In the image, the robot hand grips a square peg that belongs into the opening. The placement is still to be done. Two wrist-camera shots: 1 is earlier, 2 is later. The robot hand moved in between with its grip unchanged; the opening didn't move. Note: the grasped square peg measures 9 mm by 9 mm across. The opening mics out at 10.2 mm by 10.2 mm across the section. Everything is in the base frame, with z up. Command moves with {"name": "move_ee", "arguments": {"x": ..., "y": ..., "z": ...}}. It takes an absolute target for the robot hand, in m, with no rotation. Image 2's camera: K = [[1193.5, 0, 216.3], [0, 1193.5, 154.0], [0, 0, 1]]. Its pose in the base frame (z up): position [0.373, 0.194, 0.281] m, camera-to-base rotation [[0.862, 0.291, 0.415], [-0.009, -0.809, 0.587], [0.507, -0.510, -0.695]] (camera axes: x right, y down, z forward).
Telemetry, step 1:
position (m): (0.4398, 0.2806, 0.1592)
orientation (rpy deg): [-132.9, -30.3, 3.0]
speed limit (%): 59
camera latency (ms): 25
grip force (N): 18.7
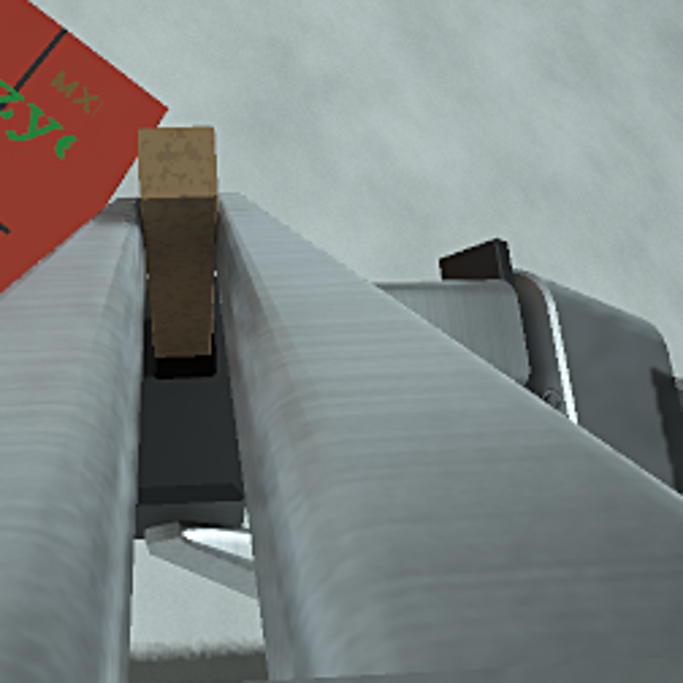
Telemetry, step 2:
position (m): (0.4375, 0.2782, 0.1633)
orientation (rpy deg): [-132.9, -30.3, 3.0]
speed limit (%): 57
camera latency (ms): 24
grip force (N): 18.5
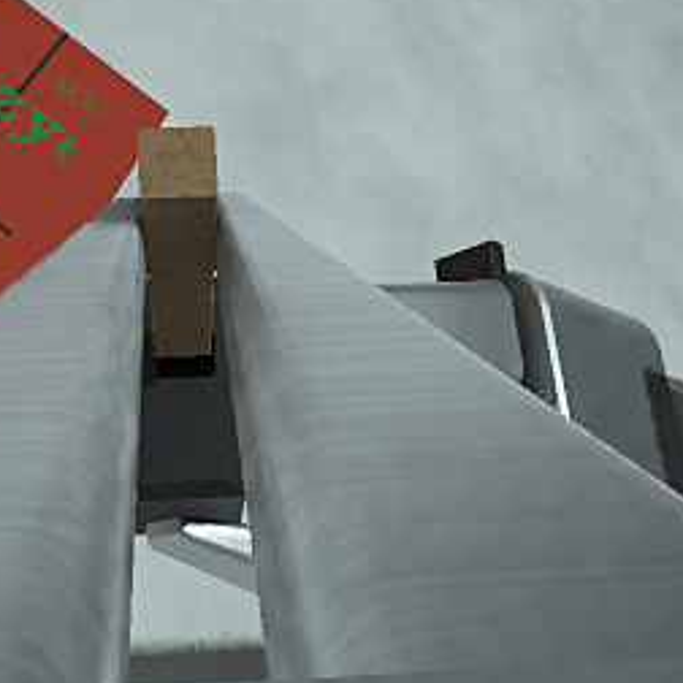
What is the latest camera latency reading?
24 ms
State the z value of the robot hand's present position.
0.1633
